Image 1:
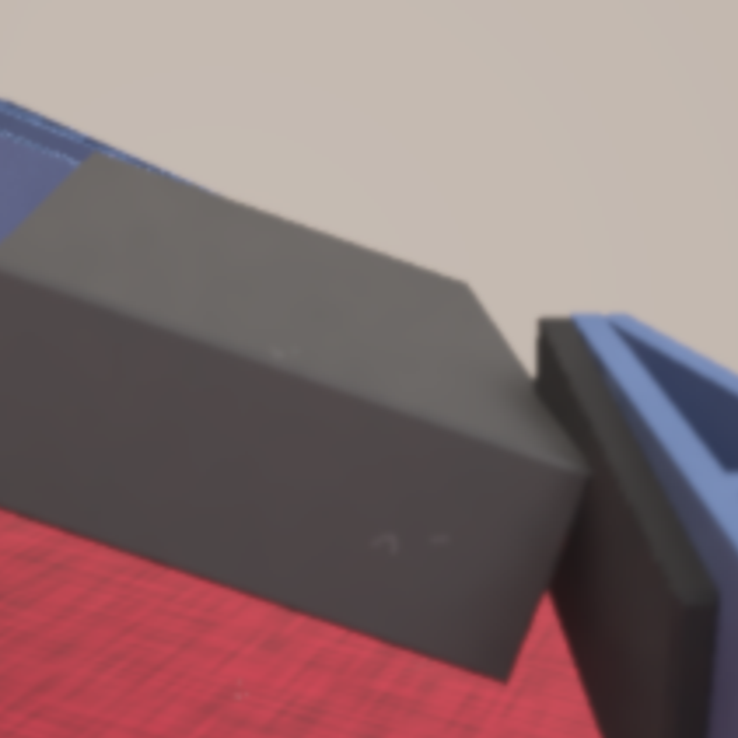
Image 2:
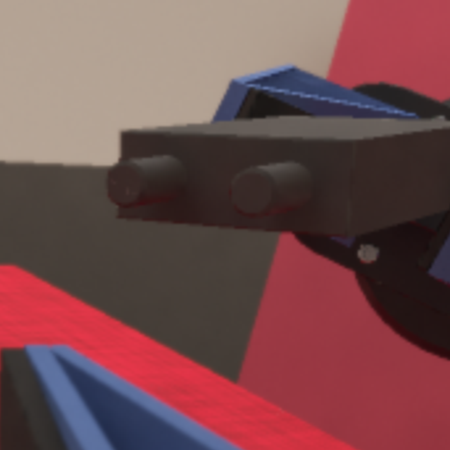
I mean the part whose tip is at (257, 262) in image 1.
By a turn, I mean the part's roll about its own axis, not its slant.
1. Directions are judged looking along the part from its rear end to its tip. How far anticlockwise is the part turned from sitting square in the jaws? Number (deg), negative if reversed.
-21

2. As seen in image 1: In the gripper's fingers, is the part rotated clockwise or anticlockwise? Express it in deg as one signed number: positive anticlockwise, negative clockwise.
-21
